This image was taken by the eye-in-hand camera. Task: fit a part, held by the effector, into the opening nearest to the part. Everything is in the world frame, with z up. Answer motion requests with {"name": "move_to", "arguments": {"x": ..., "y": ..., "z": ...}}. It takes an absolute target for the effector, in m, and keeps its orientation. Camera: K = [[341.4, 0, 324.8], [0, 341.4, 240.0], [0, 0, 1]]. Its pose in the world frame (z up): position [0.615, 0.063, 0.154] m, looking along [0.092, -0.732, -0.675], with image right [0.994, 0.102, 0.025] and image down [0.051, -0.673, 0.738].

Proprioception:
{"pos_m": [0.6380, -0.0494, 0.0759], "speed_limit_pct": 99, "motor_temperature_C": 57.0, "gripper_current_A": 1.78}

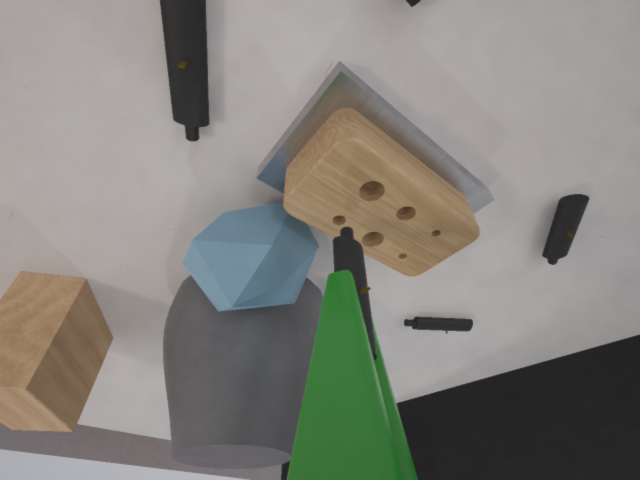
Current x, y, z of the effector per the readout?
[0.6380, -0.0494, 0.0759]
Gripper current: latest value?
1.78 A
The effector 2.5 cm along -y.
{"name": "move_to", "arguments": {"x": 0.6380, "y": -0.0744, "z": 0.0759}}
